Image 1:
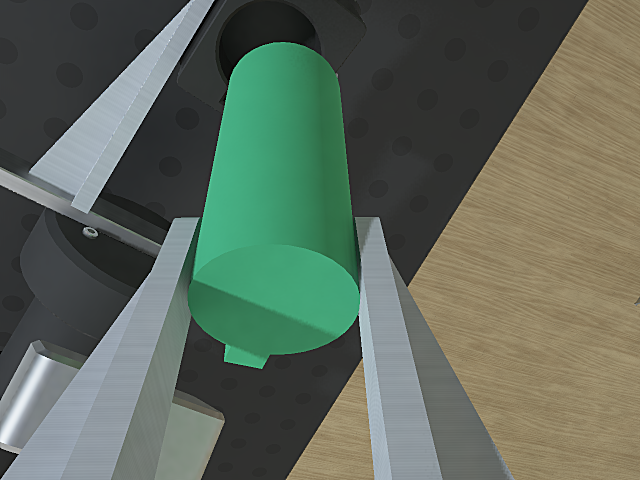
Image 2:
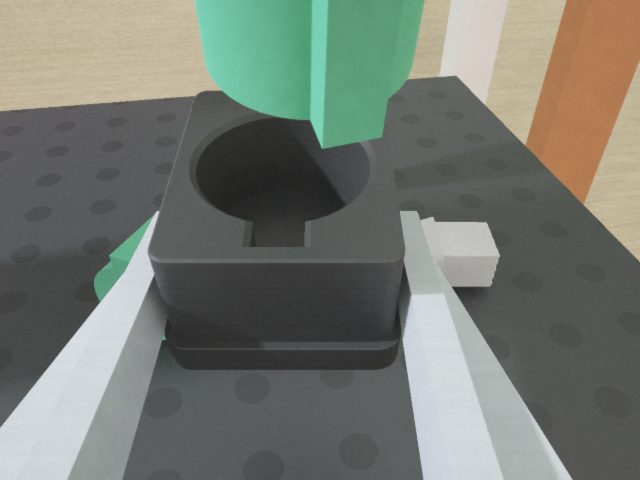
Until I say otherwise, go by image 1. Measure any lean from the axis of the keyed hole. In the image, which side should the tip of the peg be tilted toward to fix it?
Left
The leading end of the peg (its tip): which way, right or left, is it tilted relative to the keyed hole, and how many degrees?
Right, 4.8°
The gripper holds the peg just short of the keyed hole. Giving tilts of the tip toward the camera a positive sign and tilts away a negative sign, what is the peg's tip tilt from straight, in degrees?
+7.7°
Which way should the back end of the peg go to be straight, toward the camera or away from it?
Toward the camera, by 7.7°.
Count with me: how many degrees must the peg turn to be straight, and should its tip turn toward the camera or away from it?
7.7 degrees, away from the camera.
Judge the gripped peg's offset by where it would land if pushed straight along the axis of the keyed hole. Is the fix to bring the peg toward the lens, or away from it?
Toward the lens, 4 mm.
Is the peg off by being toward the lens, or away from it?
Away from the lens, 4 mm.
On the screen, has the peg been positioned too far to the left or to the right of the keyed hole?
It has been positioned too far to the right.
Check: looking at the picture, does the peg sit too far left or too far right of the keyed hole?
Too far right
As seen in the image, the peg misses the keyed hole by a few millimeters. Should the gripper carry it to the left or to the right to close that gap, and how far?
To the left, 3 mm
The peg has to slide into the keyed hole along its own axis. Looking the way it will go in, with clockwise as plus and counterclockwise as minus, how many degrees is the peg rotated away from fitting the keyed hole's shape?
-16.5°
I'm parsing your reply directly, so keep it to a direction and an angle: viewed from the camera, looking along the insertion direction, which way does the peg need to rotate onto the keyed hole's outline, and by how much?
clockwise 16.5°
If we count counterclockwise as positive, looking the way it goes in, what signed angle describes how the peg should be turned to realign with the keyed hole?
-16.5°
